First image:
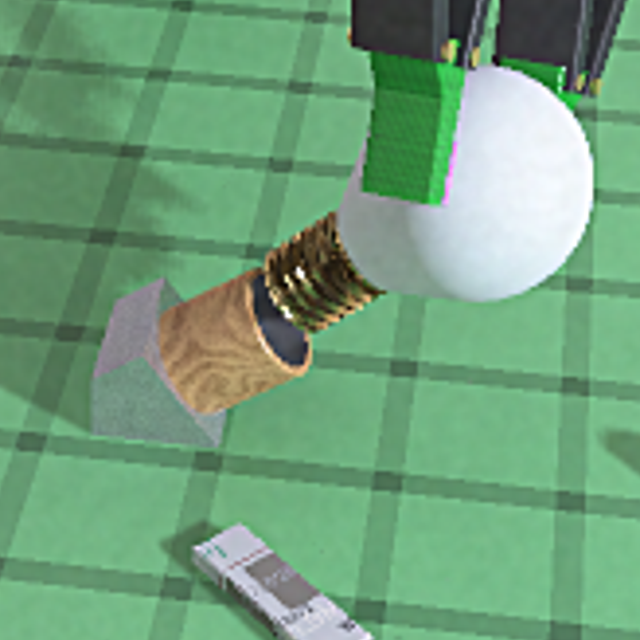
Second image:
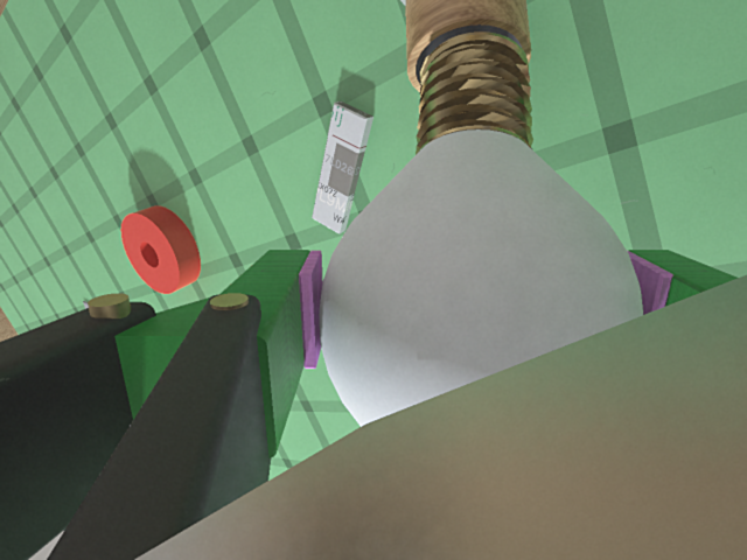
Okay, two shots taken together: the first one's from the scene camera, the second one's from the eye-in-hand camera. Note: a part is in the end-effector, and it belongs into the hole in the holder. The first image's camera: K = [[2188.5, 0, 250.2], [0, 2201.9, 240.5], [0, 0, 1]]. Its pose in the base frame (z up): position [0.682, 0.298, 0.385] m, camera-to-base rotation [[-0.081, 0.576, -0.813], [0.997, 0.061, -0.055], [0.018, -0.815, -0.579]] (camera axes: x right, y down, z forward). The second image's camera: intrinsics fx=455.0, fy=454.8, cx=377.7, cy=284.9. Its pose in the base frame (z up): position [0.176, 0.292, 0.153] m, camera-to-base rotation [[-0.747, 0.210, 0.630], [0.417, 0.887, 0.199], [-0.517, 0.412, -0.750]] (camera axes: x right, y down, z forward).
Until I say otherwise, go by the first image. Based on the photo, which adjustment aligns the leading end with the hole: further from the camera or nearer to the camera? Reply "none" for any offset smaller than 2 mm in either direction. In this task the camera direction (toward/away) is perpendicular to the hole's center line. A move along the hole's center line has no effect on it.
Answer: none
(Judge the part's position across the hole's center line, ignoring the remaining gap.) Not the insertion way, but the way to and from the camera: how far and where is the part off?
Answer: 1.0 mm too far from the camera
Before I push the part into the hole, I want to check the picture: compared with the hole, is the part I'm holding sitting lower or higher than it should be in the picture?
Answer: higher
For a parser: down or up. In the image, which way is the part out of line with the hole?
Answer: up
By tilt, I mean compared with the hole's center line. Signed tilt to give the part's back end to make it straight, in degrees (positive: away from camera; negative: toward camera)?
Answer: +4°
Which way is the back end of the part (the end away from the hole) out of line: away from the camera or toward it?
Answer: Toward it
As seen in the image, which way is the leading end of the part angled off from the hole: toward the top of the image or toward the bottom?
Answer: bottom
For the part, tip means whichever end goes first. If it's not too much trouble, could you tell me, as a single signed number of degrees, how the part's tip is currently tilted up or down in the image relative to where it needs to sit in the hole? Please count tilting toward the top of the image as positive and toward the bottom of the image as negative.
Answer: -5°
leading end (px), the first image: x=292, y=292
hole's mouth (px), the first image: x=279, y=320
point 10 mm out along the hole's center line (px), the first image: x=310, y=306
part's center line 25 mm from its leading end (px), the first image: x=365, y=248
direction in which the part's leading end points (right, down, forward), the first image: [-0.75, 0.46, 0.48]
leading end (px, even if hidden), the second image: x=473, y=73
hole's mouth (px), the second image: x=467, y=66
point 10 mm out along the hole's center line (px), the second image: x=470, y=100
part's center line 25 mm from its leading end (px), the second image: x=472, y=163
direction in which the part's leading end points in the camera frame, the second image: [0.08, -0.95, 0.31]
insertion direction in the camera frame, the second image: [-0.01, -0.97, 0.24]
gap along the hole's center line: 0.65 cm
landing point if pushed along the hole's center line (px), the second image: x=472, y=50
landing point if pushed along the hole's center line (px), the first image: x=272, y=301
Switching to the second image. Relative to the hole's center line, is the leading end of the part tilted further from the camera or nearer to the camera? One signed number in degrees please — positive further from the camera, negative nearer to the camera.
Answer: 5
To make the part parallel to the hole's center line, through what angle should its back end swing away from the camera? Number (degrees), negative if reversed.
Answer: 5
